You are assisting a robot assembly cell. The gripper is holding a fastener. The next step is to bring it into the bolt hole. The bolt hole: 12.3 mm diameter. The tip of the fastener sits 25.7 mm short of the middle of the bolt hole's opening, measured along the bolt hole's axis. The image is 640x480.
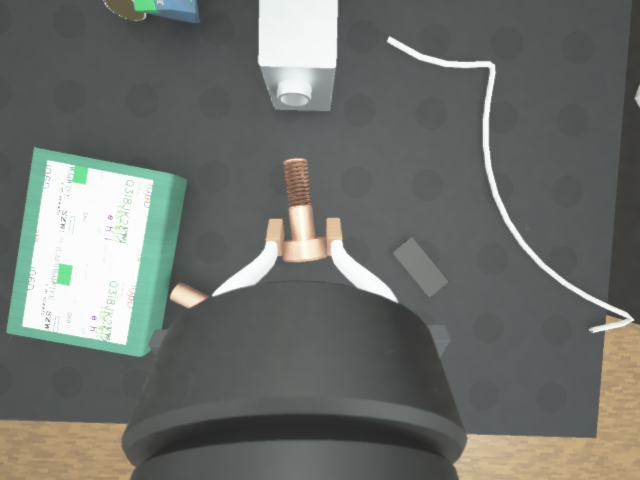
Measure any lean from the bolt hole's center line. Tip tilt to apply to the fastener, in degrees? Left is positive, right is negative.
-7°
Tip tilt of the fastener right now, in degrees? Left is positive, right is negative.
+7°
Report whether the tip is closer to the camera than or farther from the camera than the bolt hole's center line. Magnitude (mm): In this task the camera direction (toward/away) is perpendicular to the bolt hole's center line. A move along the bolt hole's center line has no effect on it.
farther, 8.2 mm
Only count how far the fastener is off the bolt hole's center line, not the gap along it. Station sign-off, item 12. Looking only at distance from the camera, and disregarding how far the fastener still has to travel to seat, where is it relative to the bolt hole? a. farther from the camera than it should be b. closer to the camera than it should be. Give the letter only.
a
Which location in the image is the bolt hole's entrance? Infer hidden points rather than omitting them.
x=294, y=100
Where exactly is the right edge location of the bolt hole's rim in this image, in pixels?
x=307, y=100
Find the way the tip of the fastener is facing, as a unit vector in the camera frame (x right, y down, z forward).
[-0.11, -0.99, -0.05]
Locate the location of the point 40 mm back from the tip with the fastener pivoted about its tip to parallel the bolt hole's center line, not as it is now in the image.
x=293, y=243
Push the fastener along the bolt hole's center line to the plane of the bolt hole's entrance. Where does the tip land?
x=296, y=107
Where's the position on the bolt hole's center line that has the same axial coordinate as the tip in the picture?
x=293, y=157
